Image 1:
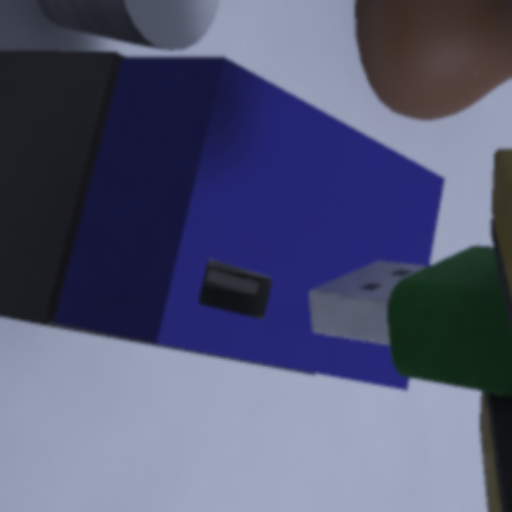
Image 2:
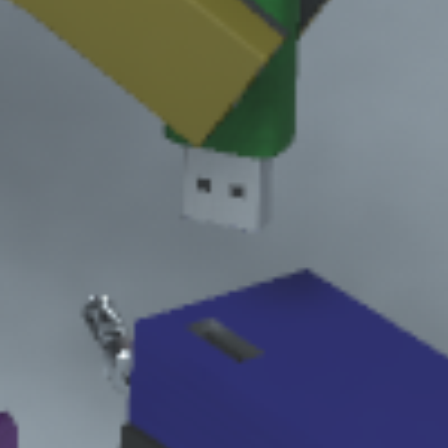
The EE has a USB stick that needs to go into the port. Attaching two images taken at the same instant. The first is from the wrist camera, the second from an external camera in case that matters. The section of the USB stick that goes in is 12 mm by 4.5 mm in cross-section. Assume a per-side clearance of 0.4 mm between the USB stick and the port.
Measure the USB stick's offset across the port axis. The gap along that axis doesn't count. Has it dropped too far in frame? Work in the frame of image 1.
No
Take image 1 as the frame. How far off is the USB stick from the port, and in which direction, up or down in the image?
1.3 mm up
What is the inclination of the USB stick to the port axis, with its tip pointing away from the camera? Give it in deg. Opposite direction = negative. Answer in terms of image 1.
5.3
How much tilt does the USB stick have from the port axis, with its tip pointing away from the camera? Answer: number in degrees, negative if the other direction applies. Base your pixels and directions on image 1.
5.3
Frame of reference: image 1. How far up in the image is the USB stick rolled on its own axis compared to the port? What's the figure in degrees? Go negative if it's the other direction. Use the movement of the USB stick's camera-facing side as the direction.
-26.3
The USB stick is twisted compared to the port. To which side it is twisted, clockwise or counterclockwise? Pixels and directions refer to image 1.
Counterclockwise
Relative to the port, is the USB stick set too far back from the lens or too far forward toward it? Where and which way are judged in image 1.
Too far forward toward the lens, 3.3 mm.
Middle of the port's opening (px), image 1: [237, 290]
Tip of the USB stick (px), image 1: [345, 295]
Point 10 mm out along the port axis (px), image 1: [305, 301]
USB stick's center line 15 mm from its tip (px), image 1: [463, 311]
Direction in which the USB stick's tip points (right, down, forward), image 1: [-0.79, 0.00, 0.61]
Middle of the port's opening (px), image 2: [224, 340]
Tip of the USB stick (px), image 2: [226, 220]
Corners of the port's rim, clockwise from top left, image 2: [183, 326], [211, 318], [266, 353], [238, 362]
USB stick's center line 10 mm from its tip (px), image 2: [228, 154]
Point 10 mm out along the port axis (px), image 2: [230, 278]
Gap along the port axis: 17.3 mm
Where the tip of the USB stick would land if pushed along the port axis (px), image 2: [216, 329]
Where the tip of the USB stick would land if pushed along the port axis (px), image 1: [221, 276]
